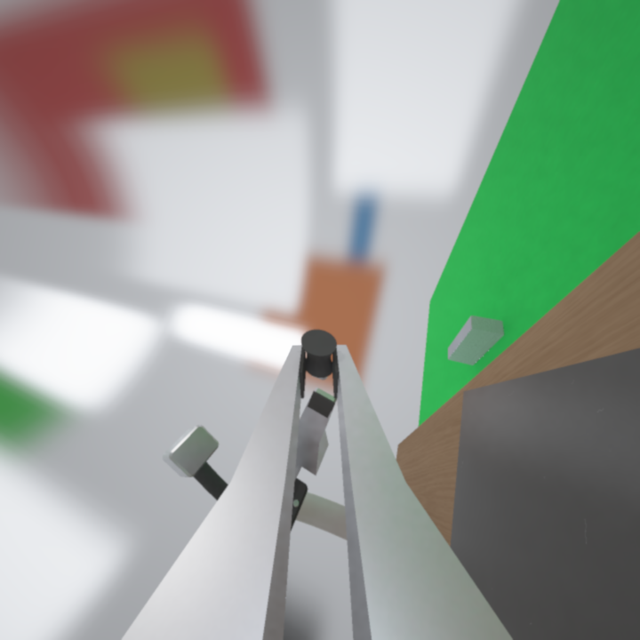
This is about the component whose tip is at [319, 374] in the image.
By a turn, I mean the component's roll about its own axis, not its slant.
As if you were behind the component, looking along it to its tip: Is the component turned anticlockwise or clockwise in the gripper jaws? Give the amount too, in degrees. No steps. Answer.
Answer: 20 degrees clockwise
